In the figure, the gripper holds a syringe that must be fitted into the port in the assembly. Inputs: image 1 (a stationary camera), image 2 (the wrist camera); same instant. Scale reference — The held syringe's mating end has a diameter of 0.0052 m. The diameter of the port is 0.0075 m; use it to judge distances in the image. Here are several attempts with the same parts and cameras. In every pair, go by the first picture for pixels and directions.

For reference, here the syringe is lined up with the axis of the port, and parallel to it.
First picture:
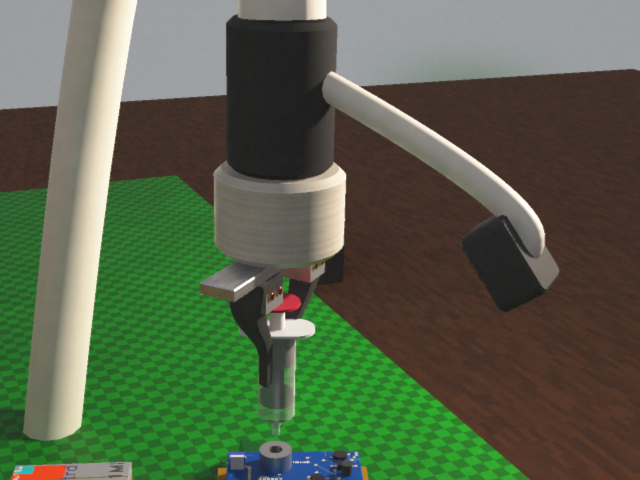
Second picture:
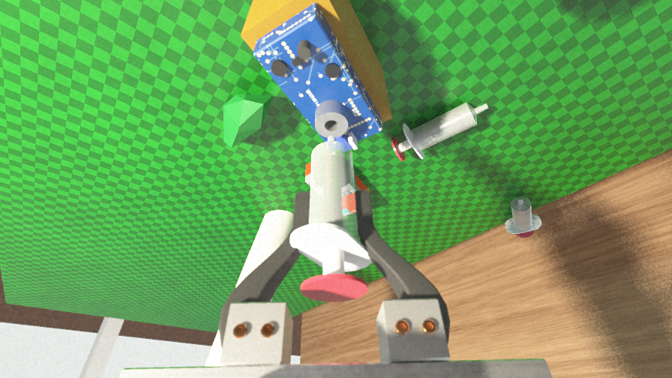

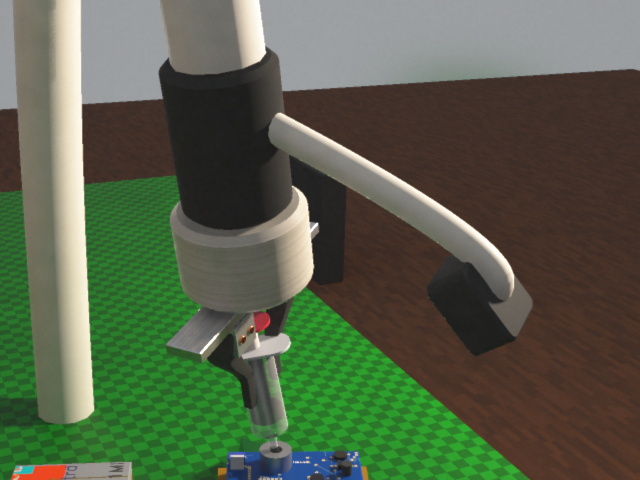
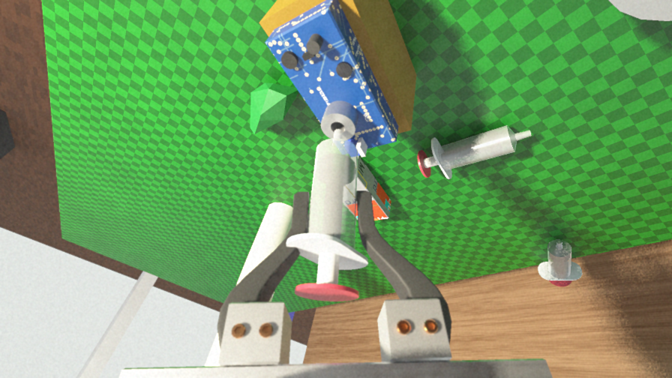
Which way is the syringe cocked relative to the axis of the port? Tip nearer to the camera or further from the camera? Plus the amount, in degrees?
4° further

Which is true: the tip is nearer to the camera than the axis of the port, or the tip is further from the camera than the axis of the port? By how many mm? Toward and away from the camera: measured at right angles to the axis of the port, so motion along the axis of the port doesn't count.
0.6 mm nearer
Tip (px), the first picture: (274, 446)
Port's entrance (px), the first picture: (275, 449)
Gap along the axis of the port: 2.4 mm

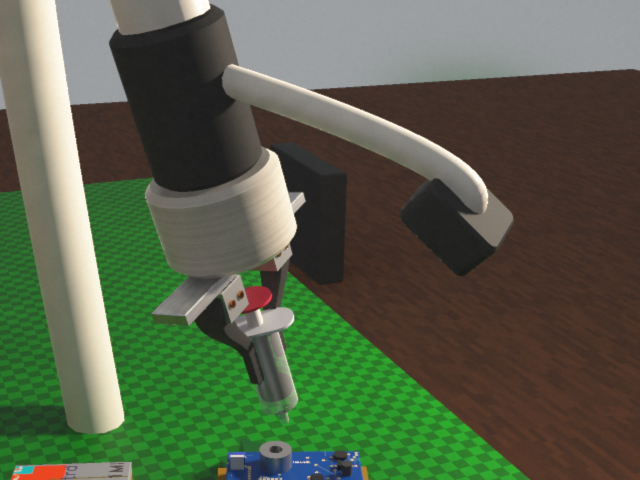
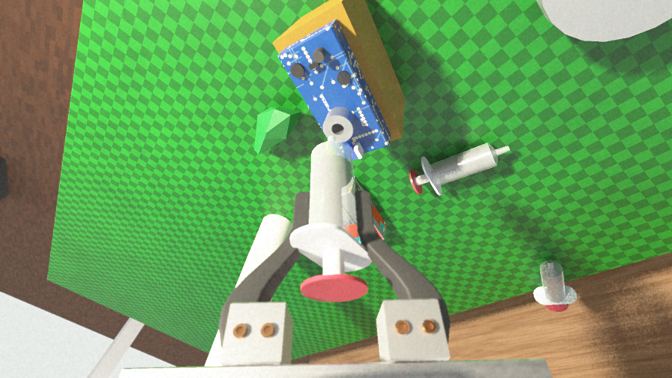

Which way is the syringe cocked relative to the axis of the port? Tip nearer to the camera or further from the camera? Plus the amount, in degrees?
7° further

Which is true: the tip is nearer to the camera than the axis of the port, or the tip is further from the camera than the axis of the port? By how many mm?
3.4 mm nearer
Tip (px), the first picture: (285, 421)
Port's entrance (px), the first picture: (275, 449)
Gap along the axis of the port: 19.6 mm

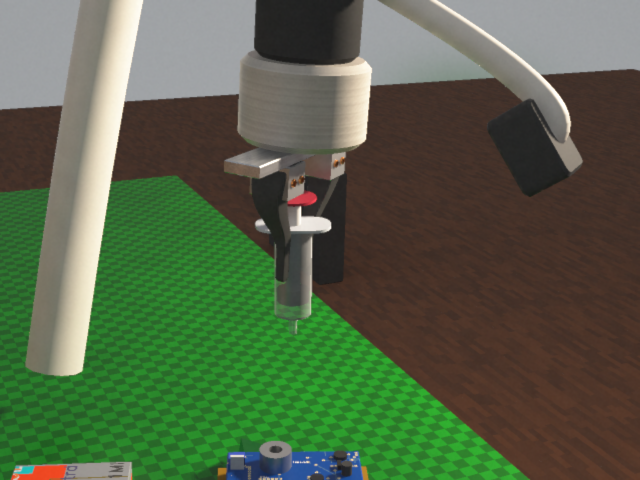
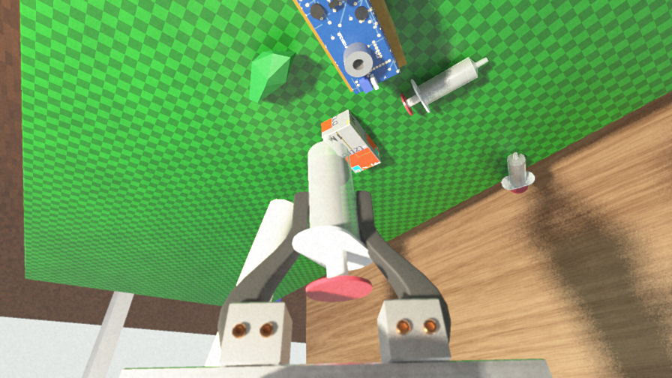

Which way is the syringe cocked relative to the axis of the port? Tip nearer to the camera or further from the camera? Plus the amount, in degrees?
1° further

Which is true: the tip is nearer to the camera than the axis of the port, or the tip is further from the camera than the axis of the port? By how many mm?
20.0 mm further
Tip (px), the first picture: (292, 332)
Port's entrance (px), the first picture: (275, 449)
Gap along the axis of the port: 61.2 mm

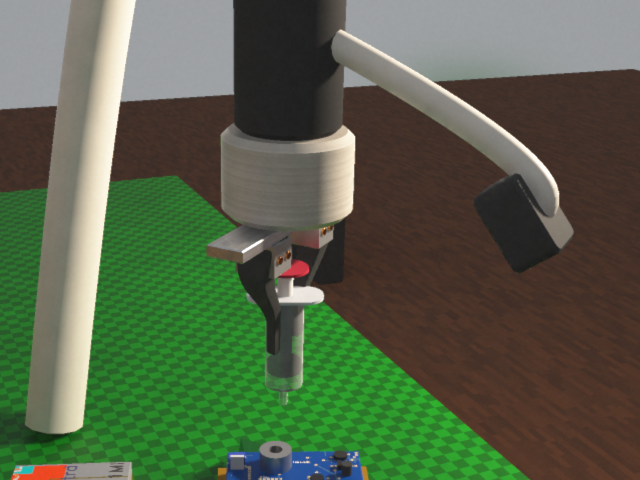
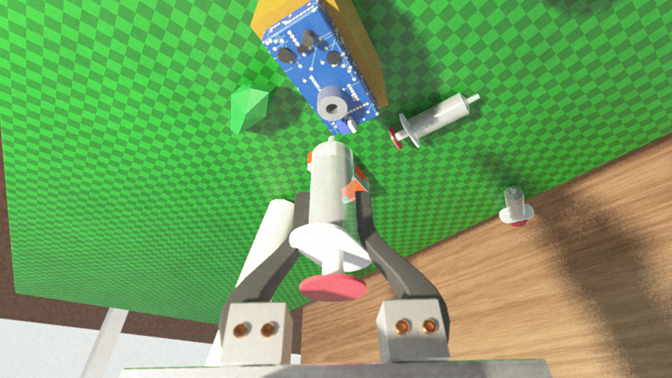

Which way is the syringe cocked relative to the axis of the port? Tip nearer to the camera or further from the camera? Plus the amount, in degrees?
0°

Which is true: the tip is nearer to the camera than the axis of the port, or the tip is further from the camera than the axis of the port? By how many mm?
1.9 mm nearer
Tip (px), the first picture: (283, 403)
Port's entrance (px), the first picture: (275, 449)
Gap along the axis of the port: 29.7 mm

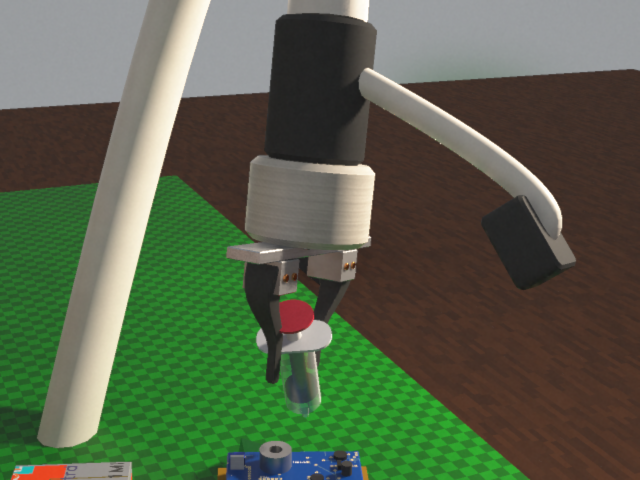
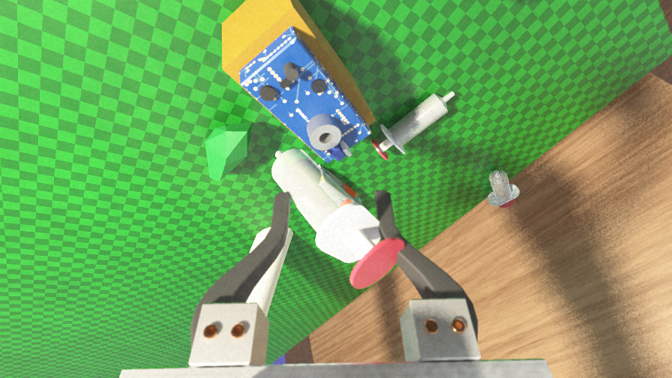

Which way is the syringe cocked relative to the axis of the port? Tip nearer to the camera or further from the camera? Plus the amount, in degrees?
20° further

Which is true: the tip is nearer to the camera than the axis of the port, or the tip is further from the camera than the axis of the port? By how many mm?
21.1 mm further
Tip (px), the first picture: (305, 414)
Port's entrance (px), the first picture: (275, 449)
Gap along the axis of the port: 9.7 mm
